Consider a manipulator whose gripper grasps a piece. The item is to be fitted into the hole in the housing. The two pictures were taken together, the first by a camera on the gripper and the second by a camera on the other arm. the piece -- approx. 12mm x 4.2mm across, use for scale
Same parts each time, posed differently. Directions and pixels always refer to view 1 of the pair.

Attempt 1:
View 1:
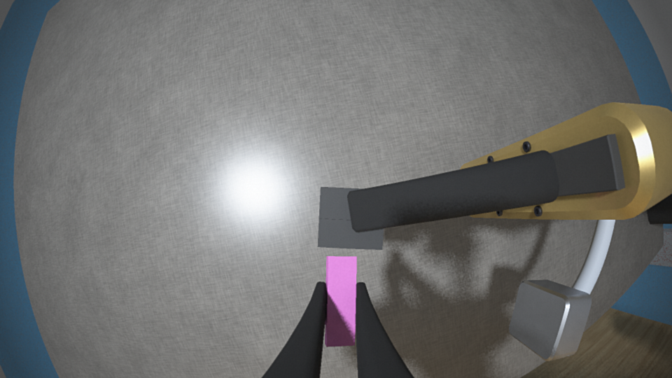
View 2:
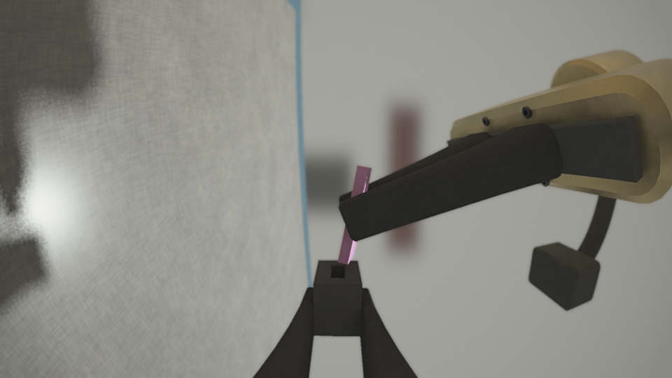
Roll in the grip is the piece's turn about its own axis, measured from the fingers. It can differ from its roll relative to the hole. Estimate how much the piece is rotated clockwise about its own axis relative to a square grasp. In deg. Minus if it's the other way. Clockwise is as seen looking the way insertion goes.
+13.8
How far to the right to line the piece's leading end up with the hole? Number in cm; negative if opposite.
+0.32
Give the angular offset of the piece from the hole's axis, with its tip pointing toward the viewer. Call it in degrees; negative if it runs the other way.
-10.3
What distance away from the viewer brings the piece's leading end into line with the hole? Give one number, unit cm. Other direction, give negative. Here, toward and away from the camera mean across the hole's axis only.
+0.32
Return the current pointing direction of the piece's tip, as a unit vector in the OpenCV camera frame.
[0.02, -0.97, 0.26]
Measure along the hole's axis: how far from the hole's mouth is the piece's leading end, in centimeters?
0.43 cm

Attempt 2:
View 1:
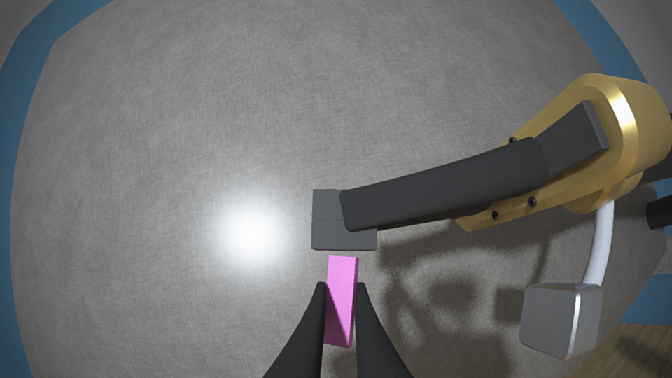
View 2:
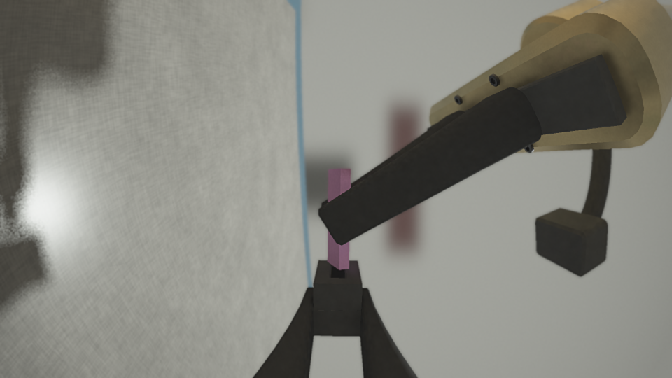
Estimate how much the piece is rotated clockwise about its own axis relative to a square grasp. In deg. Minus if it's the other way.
-24.6
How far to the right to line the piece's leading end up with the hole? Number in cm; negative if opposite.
-0.01
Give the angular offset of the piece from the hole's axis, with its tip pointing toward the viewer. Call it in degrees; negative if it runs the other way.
-0.1
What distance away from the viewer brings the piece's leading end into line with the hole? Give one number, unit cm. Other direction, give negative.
-0.01
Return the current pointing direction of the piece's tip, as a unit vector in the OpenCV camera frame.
[0.07, -0.96, 0.26]
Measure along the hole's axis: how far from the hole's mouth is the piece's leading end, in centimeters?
0.27 cm

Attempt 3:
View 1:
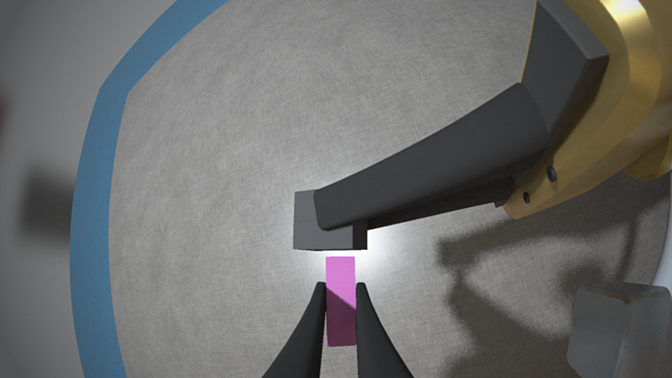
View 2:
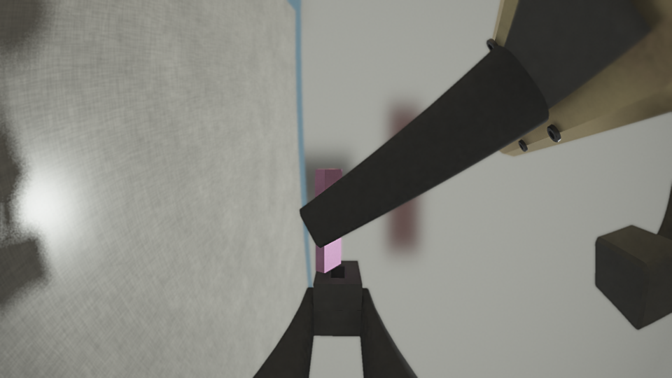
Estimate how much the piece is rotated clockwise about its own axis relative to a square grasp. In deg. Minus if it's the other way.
+7.6
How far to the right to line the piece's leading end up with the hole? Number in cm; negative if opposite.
-0.37
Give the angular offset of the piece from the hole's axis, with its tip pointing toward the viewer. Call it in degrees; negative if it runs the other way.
-0.5
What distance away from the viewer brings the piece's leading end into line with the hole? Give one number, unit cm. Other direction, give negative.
-0.24
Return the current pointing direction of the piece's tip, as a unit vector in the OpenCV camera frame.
[-0.01, -0.96, 0.28]
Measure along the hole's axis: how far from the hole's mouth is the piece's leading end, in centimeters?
0.25 cm

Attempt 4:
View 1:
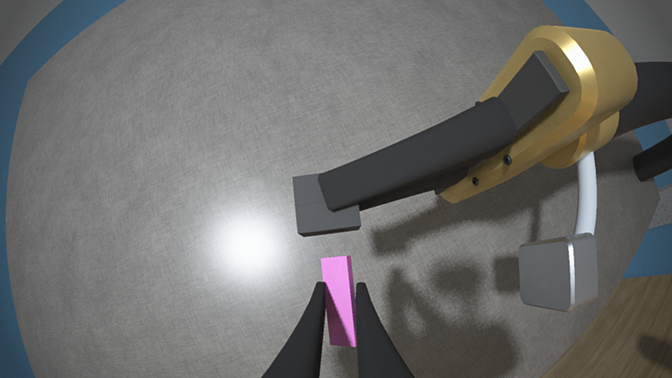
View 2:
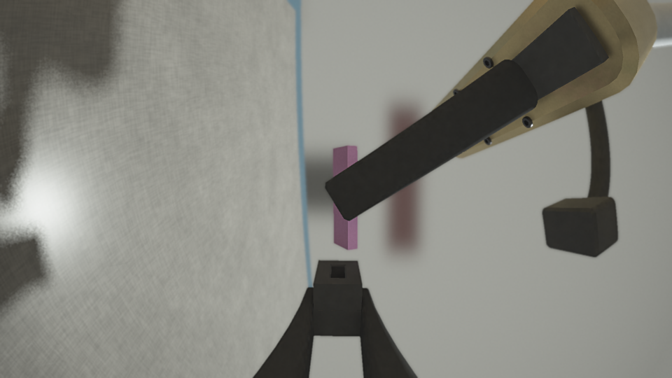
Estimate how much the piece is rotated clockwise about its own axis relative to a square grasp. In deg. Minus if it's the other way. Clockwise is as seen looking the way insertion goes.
-27.4
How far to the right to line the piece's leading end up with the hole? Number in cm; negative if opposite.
-0.09
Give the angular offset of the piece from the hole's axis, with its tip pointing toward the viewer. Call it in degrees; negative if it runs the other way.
+1.1
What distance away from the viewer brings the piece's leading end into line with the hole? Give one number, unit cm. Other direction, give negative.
+0.27
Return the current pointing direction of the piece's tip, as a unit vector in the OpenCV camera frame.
[-0.10, -0.97, 0.24]
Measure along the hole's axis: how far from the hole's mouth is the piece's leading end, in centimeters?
1.10 cm
